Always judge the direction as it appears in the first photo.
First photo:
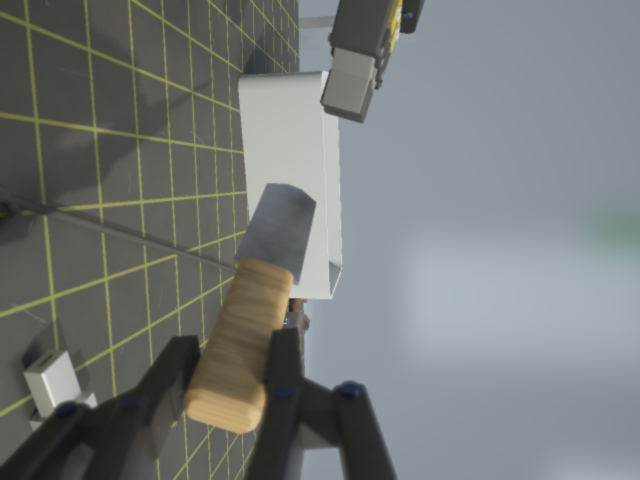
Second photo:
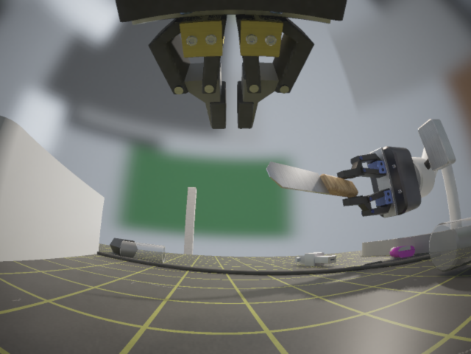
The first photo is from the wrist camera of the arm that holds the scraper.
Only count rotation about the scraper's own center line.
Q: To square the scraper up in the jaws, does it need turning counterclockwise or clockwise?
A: counterclockwise
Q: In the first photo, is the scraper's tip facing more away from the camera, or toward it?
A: away
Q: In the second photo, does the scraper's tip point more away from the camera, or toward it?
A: toward
